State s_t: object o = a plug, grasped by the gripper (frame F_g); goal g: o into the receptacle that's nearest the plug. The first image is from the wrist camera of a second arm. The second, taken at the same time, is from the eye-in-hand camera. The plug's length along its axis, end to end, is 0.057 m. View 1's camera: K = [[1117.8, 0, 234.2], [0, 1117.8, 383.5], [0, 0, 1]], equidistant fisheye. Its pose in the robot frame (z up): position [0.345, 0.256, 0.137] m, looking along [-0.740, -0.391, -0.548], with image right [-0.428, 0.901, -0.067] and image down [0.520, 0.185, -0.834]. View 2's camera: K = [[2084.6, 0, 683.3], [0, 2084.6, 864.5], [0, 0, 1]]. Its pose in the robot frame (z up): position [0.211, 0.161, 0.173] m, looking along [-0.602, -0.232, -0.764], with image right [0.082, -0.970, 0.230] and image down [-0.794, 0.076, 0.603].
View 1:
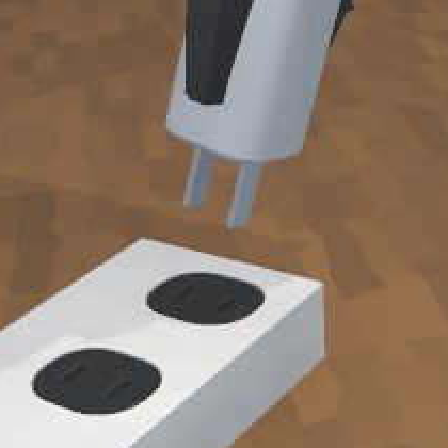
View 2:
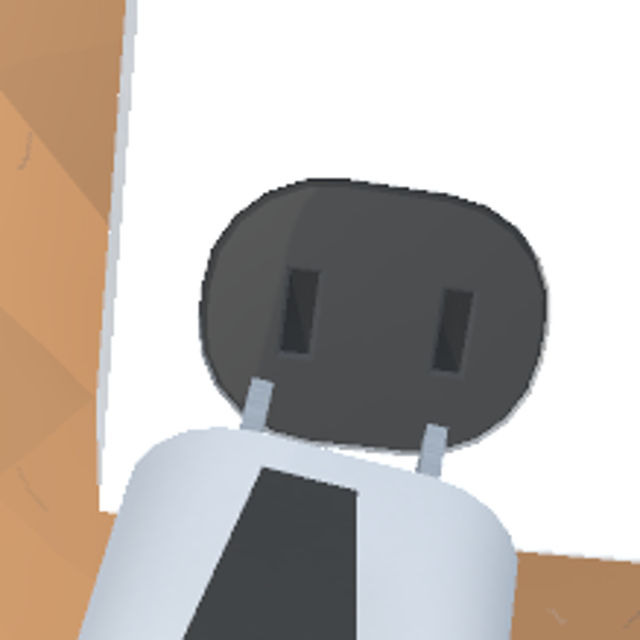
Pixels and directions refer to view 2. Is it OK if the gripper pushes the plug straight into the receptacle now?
Not yet. Tilt the plug's tail end 15.5° right and 8.1° towards the camera, pivoting on its leading end. Roll it 2.8° counterclockwise, as seen from its tail end. Move the plug 5 mm right and 2 mm away from the camera. Then push it straight in.
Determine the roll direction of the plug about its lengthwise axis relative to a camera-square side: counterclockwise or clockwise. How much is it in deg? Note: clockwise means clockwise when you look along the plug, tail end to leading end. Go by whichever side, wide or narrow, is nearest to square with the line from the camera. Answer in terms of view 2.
clockwise, 1.1°
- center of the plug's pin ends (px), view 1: (214, 215)
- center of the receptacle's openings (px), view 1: (204, 297)
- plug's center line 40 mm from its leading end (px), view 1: (255, 46)
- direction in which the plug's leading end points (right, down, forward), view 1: [-0.23, 0.85, 0.47]
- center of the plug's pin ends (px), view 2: (343, 434)
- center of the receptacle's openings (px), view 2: (377, 323)
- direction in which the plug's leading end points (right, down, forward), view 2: [0.02, -0.75, 0.67]
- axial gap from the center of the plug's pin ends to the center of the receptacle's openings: 23 mm
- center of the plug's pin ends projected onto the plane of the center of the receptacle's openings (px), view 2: (314, 310)
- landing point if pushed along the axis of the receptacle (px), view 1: (221, 303)
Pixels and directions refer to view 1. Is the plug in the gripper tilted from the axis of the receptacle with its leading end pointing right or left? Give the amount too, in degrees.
left, 17.1°
